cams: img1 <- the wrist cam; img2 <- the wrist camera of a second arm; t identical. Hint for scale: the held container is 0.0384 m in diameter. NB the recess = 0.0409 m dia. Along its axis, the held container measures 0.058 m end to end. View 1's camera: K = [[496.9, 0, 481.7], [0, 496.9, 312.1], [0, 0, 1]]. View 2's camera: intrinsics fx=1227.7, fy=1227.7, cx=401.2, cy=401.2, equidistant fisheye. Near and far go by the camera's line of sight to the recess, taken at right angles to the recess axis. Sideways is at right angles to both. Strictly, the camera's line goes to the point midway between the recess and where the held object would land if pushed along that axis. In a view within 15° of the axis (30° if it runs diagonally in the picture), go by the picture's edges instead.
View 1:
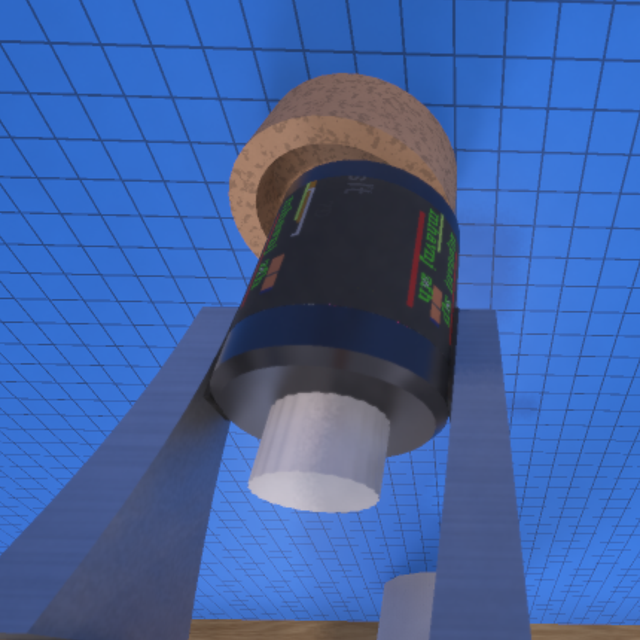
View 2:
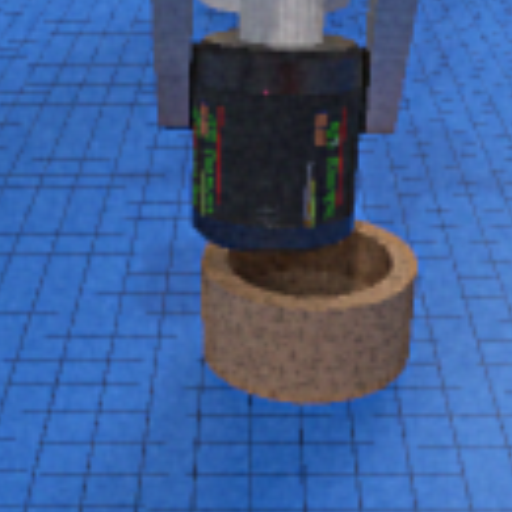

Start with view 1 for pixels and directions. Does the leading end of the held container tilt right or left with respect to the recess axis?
Left
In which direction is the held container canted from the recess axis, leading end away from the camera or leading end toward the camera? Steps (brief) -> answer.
If it were straight, the held container would be seen about 36° from end-on
It's seen about 44° from end-on
Its back end leans 44 - 36 = 8° away from the camera, so its leading end points toward the camera
Final answer: Toward
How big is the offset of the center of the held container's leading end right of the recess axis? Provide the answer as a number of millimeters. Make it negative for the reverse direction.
6.7
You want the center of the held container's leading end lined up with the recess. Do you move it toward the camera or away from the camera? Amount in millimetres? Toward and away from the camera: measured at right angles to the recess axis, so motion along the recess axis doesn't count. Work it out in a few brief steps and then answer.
View 1: leading end at (374, 228), recess at (344, 223)
View 2: leading end at (272, 232), recess at (309, 257)
Let g be the gap along the axis, d the offset away from view 1's camera, and s the offset to the right in view 1
s ≈ 6.7 mm
In view 1 it looks -1.6 mm out along the axis: 0.6 g + 0.8 d - 0.04 s = -1.6
In view 2 it looks 5.7 mm out along the axis: 0.89 g + 0.42 d + 0.15 s = 5.7
Solving: g = 9.4 mm, d = -8.7 mm
Final answer: Away, 8.7 mm
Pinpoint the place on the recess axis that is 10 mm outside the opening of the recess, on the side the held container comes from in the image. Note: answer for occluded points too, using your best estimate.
(334, 248)
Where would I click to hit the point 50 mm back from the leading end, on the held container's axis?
(326, 443)
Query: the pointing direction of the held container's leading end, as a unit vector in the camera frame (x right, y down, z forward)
[0.02, -0.79, 0.61]
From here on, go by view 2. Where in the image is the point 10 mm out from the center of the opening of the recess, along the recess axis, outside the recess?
(311, 220)
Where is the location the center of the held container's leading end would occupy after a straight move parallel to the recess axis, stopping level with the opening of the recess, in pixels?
(271, 267)
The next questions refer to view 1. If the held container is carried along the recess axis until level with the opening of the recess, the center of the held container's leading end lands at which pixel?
(380, 205)
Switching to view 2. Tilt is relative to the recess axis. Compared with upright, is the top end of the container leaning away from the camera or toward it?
away
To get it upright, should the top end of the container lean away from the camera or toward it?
toward
